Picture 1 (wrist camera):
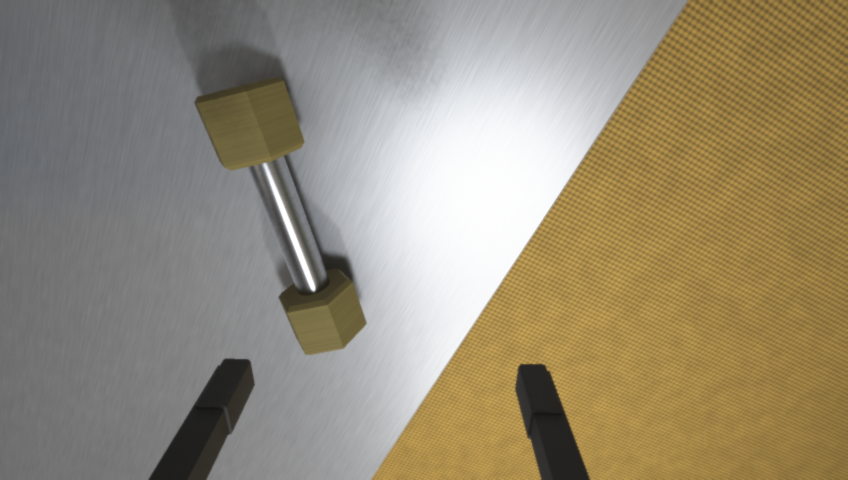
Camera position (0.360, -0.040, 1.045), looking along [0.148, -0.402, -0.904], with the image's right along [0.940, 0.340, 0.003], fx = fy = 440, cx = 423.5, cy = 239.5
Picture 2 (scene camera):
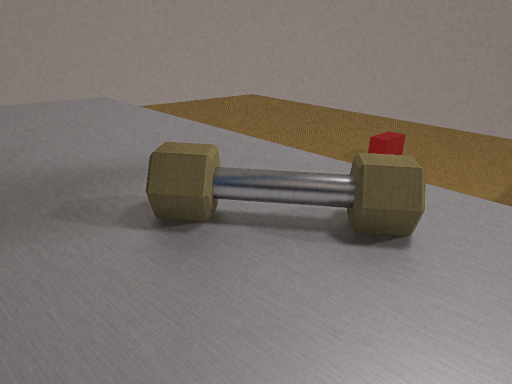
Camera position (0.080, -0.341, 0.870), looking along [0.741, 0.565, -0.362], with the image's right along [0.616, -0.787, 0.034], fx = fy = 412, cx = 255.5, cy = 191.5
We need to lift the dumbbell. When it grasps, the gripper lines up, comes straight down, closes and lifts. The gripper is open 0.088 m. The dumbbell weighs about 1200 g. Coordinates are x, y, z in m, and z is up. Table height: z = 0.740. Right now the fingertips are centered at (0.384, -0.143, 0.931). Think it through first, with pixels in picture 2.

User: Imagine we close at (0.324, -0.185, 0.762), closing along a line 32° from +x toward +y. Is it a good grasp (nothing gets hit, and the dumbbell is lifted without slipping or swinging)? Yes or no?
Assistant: Open fingertips: (284, 211) and (288, 169)
Their height above the table: 0.022 m
Way in: clear.
The fingers overlap it by 0.015 m from their tips.
Width at the pads: 0.023 m
Once gripped, the pads press on it head-on.
Weight: about 1200 g
Center of mass: (283, 187), 0.003 m horizontally from the middle of where it's gripped
The pads can hold that.
Answer: Yes
